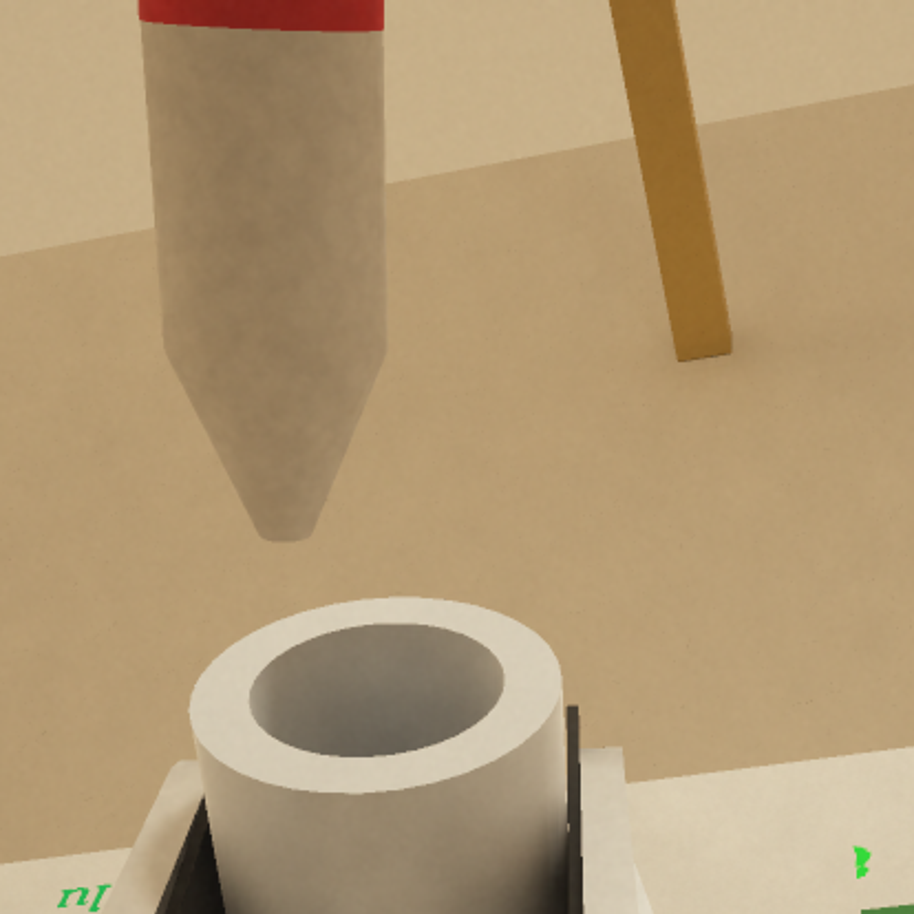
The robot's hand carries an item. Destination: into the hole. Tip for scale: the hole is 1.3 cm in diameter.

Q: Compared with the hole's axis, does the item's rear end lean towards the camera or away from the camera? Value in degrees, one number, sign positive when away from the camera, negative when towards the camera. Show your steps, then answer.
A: If it were straight, the item would be seen about 64° from end-on
It's seen about 71° from end-on
Its rear end leans 71 - 64 = 7° away from the camera, so its leading end points towards the camera
Final answer: 7
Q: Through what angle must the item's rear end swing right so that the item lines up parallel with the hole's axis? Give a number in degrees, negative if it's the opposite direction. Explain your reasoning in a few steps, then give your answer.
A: Leading end at (285, 533)
20 mm back along its center line: (265, 64)
If it were straight, that would be at (222, 72)
The difference has a component of 42.7 px right
At about 25.76 px/mm, that's 42.7 / 25.76 = 1.7 mm
Its rear end leans asin(1.7 / 20) = 5° that way, so its leading end points left
Final answer: -5
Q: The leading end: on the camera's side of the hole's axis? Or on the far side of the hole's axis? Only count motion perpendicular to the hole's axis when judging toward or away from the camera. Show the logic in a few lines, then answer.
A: Leading end at (285, 533), hole at (377, 685)
Gap along the axis ≈ 10.7 mm
Pushed straight in, it lands at (312, 730)
Its miss has a component of 36.6 px towards the camera
Scale that way ≈ 10.6 px/mm
Offset = 36.6 / 10.6 = 3.5 mm
Final answer: Camera's side
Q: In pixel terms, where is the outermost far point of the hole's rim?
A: (368, 624)
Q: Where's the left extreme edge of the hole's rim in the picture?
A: (248, 701)
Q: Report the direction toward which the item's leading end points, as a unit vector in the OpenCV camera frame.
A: [-0.05, 0.92, 0.39]
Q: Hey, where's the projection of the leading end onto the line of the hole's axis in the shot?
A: (357, 494)
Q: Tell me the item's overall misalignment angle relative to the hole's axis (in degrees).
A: 8
